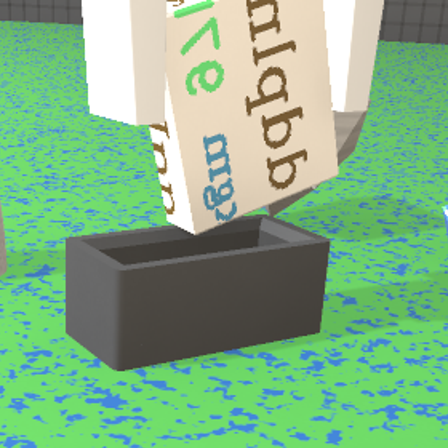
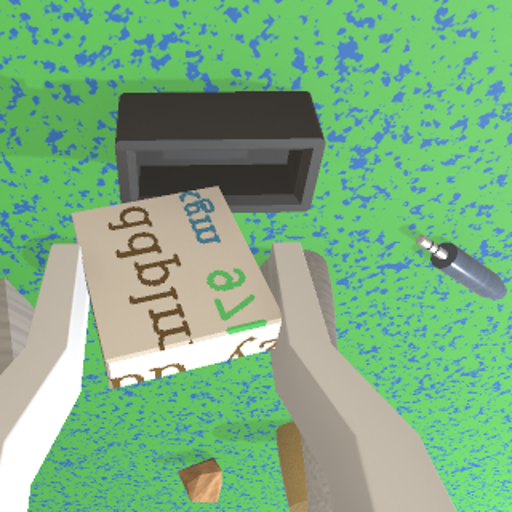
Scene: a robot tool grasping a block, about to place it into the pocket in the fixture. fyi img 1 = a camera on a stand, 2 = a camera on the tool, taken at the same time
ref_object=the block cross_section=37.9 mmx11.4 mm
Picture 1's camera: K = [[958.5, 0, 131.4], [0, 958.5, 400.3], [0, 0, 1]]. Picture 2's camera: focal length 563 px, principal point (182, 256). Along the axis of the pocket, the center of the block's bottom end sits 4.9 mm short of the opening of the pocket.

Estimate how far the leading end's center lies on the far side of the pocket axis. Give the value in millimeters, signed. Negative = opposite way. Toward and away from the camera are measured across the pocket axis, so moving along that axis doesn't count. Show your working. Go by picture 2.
Picture 2: leading end at (146, 213), pocket at (218, 178)
Picture 1: leading end at (254, 200), pocket at (199, 239)
Let g be the gap along the axis, d the offset away from picture 2's camera, and s the offset to the right in picture 2
s ≈ -18.7 mm
In picture 2 it looks 7.0 mm out along the axis: 0.66 g + 0.75 d + 0.07 s = 7.0
In picture 1 it looks 9.1 mm out along the axis: 0.96 g + 0.22 d - 0.15 s = 9.1
Solving: g = 5.0 mm, d = 6.6 mm
=> 6.6
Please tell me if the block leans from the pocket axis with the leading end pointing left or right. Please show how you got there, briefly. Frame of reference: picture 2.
Leading end at (146, 213)
30 mm back along its center line: (178, 302)
If it were straight, that would be at (144, 307)
The difference has a component of 34.0 px right
At about 4.44 px/mm, that's 34.0 / 4.44 = 7.7 mm
Its tail end leans asin(7.7 / 30) = 15° that way, so its leading end points left
=> Left
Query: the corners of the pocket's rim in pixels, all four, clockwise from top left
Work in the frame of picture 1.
(93, 241), (260, 220), (302, 237), (128, 261)
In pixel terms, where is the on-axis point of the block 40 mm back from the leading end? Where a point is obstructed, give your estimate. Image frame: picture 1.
(227, 11)
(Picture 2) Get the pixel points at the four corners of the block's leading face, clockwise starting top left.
(73, 212), (214, 186), (212, 214), (79, 240)
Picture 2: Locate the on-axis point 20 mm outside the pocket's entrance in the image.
(223, 235)
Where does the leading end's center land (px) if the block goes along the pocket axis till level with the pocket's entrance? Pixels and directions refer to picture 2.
(147, 200)
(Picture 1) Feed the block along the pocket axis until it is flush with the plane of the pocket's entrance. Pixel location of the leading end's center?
(252, 221)
